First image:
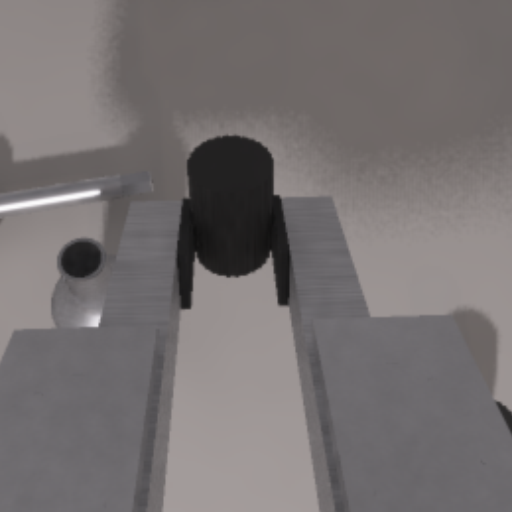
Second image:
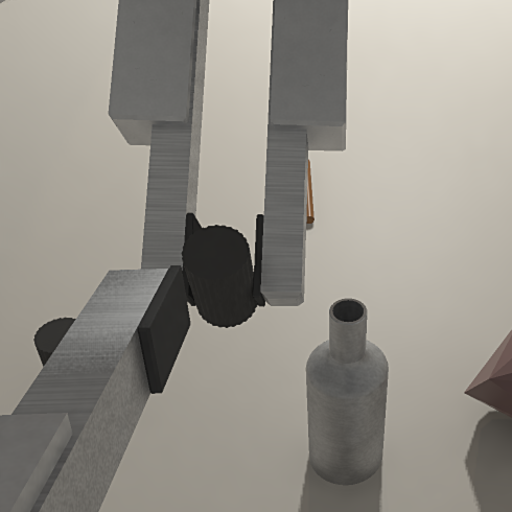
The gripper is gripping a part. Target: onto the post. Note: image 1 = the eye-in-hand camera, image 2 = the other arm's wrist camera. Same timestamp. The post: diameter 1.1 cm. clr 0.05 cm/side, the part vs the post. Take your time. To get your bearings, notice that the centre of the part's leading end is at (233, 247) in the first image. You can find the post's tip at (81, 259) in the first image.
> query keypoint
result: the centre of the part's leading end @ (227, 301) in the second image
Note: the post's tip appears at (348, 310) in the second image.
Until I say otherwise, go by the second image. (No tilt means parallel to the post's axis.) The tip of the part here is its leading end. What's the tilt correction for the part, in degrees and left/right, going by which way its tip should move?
2° left

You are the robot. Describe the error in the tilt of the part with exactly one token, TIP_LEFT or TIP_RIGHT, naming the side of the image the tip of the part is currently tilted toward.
TIP_RIGHT

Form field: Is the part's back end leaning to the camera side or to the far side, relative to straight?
The back end leans 15° to the camera side.

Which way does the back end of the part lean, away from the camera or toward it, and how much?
Toward the camera, 15 degrees.

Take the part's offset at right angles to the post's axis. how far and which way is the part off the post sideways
33.6 mm left

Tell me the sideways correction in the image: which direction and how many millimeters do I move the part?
Right, 33.6 mm
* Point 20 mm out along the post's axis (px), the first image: (60, 216)
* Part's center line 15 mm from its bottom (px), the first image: (231, 198)
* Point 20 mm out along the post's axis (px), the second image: (348, 258)
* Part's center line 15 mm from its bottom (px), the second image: (220, 272)
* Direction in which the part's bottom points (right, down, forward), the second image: [-0.08, 0.53, 0.84]
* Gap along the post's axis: 3.3 mm
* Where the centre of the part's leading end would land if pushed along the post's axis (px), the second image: (228, 309)
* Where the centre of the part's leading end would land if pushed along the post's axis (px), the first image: (233, 253)

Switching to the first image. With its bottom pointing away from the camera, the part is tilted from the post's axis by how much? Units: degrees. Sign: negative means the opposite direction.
-15

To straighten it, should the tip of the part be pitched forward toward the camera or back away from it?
The tip should be pitched back away from the camera.
